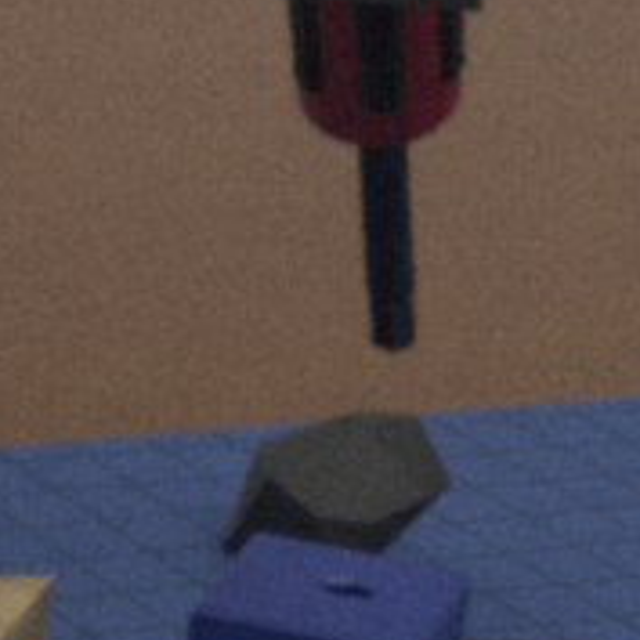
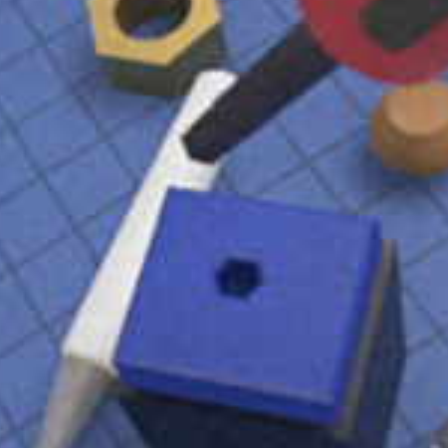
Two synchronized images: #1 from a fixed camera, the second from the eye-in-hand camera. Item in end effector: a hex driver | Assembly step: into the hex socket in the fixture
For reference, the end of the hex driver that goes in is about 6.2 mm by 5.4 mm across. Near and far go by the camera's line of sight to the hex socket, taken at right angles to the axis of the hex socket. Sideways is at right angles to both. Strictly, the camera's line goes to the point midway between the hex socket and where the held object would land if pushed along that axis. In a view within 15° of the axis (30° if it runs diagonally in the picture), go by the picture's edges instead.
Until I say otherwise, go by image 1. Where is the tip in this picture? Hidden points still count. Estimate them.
(393, 337)
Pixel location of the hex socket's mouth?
(347, 586)
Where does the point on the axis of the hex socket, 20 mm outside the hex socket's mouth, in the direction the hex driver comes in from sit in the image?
(367, 437)
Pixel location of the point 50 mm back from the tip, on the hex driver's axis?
(377, 59)
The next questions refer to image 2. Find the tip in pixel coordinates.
(201, 144)
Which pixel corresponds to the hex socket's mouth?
(237, 276)
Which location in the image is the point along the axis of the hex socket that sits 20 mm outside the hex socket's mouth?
(214, 208)
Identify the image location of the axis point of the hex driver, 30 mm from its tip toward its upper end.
(311, 50)
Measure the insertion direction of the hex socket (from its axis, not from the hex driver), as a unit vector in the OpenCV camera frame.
[-0.01, 0.38, 0.92]
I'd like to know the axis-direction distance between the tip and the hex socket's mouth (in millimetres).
33.5 mm
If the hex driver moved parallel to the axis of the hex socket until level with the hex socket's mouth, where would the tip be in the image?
(241, 266)
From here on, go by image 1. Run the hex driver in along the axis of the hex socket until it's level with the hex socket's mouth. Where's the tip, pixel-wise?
(359, 589)
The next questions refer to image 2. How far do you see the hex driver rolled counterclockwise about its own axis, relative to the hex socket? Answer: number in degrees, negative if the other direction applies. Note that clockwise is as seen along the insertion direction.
+11
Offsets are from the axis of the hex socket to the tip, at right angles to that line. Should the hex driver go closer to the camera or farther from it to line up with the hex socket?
Closer
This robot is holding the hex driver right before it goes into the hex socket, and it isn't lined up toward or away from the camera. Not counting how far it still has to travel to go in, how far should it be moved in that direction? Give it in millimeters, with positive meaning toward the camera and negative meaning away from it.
+1.3 mm
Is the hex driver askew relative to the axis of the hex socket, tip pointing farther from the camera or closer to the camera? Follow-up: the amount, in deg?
Farther, 21°
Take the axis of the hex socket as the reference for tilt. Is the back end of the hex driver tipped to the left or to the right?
right
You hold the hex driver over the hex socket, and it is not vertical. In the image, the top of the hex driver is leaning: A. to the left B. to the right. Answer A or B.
B
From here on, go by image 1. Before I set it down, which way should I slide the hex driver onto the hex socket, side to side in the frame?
Left
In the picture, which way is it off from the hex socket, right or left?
right
